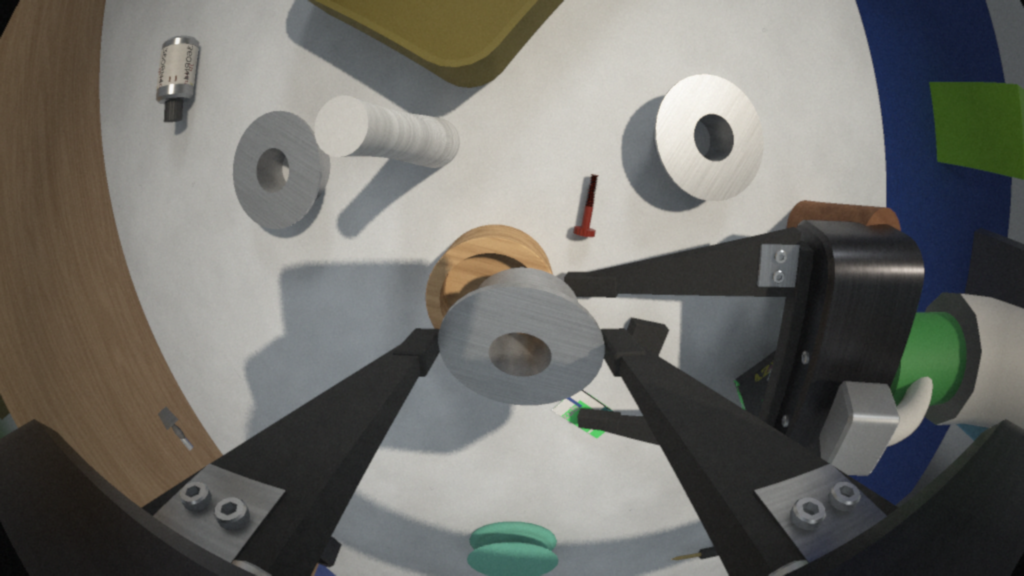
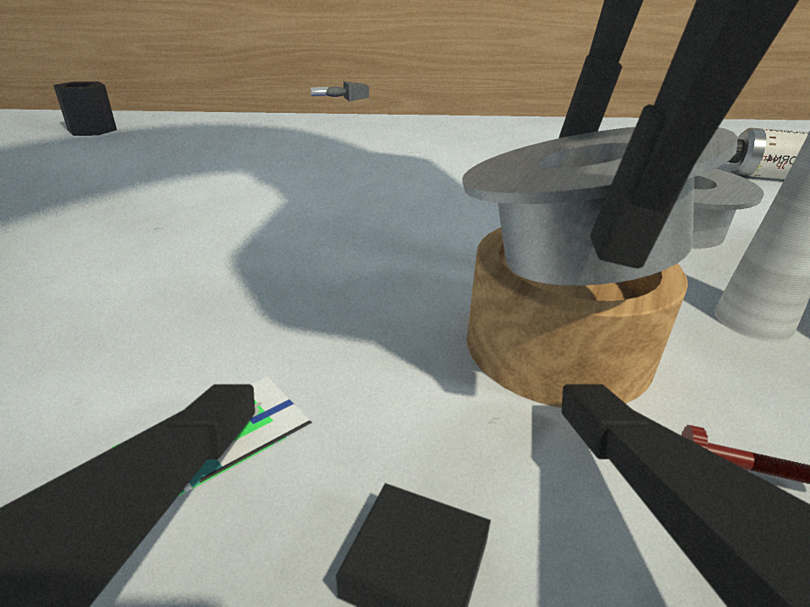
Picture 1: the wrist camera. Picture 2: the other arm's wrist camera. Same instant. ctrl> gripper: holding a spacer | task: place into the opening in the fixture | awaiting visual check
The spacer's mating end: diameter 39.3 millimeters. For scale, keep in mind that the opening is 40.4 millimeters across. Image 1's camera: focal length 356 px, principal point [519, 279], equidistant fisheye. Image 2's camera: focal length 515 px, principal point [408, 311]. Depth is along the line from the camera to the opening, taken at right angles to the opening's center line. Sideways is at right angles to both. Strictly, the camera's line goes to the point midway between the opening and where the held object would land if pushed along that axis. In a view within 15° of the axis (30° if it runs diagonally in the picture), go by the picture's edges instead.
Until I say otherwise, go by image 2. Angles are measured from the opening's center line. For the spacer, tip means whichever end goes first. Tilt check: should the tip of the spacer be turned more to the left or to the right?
left

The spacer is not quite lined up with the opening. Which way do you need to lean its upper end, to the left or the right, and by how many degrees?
To the right, 16°

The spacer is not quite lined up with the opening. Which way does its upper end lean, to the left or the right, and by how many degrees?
To the left, 16°

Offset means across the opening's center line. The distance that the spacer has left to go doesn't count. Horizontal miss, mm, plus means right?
2.9 mm

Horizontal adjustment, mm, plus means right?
-2.9 mm

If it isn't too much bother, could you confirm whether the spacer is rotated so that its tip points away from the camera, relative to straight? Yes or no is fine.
No

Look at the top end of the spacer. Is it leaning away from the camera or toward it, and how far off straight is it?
Away from the camera, 2 degrees

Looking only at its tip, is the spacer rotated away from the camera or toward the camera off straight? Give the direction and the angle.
Toward the camera, 2°

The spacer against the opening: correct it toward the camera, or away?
away
